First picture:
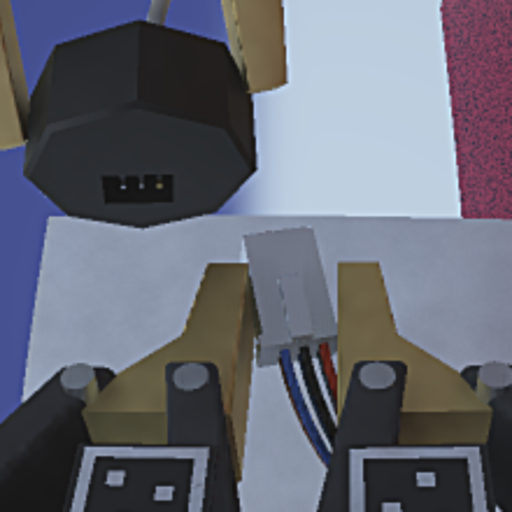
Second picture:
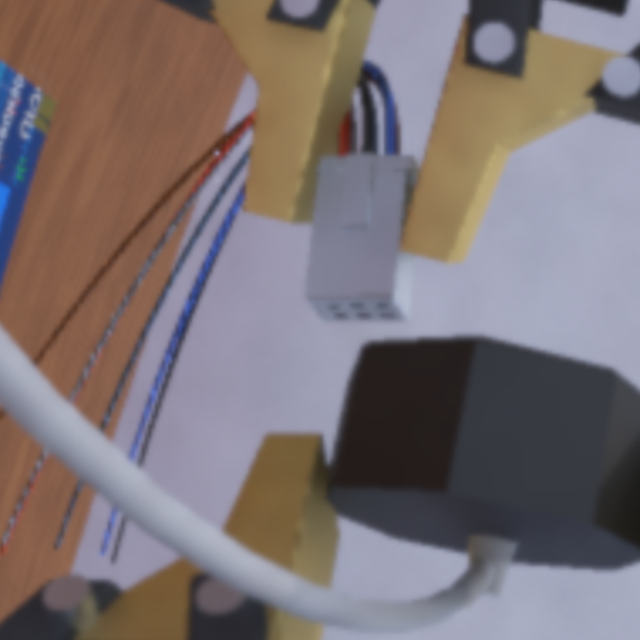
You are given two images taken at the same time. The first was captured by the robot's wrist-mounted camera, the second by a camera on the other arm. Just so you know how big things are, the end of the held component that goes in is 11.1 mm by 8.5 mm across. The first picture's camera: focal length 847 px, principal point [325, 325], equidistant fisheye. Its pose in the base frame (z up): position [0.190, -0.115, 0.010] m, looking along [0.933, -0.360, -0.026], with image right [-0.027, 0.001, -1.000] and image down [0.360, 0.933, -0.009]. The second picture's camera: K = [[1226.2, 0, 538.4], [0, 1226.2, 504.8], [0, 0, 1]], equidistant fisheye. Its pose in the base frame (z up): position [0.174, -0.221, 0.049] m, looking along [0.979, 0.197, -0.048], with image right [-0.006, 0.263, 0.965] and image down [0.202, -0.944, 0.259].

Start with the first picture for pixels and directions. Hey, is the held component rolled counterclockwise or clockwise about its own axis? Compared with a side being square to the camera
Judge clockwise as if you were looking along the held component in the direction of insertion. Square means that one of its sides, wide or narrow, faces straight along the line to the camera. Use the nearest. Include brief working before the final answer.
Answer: Across its tip, its midline runs from [241, 247] to [309, 237]
Square to the camera, that would run from [241, 249] to [309, 234]
So it's rolled about 10° clockwise
=> Clockwise
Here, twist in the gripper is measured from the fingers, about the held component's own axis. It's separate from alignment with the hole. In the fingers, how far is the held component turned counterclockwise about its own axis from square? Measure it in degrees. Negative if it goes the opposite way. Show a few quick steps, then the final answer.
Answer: Across its tip, its midline runs from [241, 247] to [309, 237]
Square in the fingers, that would run from [241, 249] to [309, 235]
So it's rolled about 9° clockwise
=> -9
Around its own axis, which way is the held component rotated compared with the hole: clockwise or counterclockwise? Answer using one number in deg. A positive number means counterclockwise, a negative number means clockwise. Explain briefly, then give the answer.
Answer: Across its tip, its midline runs from [241, 247] to [309, 237]
Matched to the hole, that would run from [241, 246] to [308, 238]
So it's rolled about 2° counterclockwise
=> 2
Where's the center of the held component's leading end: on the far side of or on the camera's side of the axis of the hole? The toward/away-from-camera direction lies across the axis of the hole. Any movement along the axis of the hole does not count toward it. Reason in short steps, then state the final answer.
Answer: The first picture: tip at [275, 242], hole at [138, 189]
The second picture: tip at [356, 310], hole at [517, 404]
Let g be the gap along the axis, d the offset away from the first picture's camera, and s the offset to the right in the first picture
s ≈ 21.7 mm
In the first picture it looks 8.4 mm out along the axis: 0.86 g + 0.51 d - 0.05 s = 8.4
In the second picture it looks 7.7 mm out along the axis: 0.96 g - 0.27 d - 0.04 s = 7.7
Solving: g = 9.6 mm, d = 2.4 mm
=> Far side
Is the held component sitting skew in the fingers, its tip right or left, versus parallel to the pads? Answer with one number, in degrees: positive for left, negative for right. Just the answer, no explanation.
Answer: 13
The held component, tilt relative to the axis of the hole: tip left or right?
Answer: Left
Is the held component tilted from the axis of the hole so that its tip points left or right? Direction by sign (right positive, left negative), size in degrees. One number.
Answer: -7
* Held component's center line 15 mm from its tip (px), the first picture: [294, 328]
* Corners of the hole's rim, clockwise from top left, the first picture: [101, 176], [173, 174], [173, 202], [104, 204]
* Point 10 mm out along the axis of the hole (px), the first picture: [138, 244]
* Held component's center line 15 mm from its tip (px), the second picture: [368, 199]
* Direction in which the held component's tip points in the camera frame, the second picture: [-0.05, 0.98, -0.20]
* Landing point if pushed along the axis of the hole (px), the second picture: [340, 385]
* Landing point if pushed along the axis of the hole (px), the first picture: [271, 190]
